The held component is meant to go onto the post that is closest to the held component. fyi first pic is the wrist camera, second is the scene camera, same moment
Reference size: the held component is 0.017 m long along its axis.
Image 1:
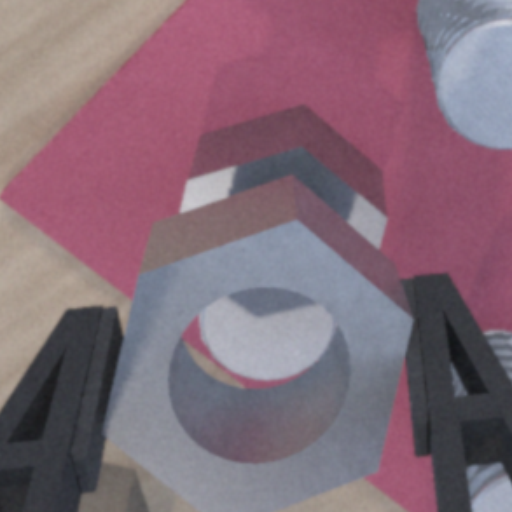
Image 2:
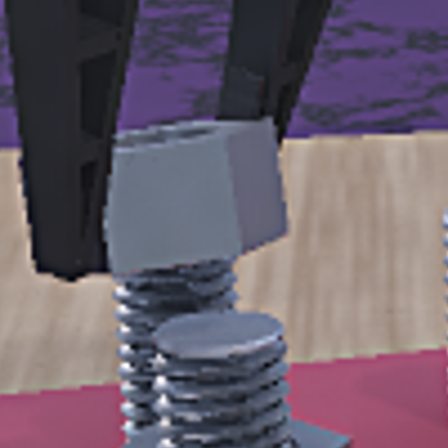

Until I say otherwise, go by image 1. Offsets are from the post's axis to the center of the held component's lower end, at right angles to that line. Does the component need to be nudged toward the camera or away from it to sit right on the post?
Away from it
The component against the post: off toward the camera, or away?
toward the camera
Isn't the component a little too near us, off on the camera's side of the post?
Yes
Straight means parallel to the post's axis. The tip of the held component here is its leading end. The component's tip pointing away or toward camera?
away
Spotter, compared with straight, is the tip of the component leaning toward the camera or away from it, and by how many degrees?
Away from the camera, 10°
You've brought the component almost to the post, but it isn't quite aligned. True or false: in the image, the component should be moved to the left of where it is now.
False
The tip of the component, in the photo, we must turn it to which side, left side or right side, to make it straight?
right
